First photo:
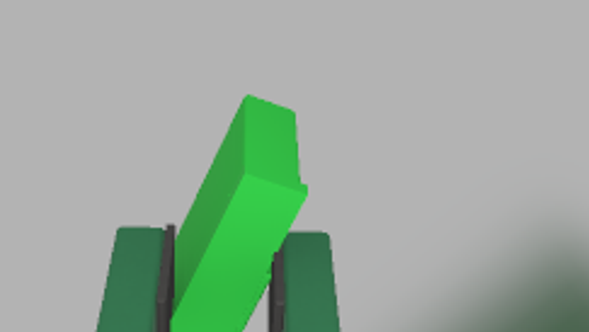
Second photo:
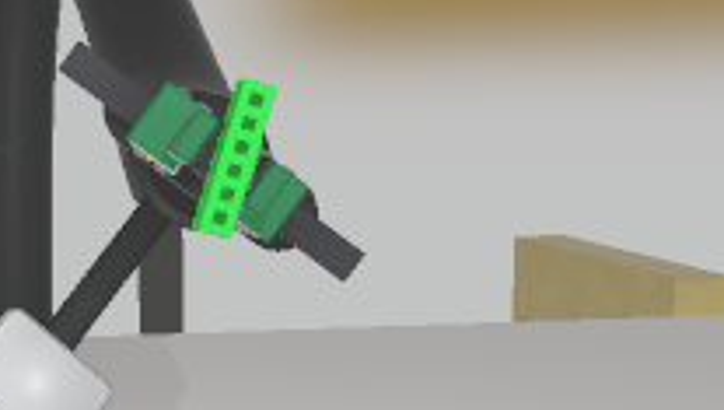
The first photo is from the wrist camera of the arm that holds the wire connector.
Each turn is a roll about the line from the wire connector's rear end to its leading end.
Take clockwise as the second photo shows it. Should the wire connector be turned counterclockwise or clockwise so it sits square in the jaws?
Clockwise
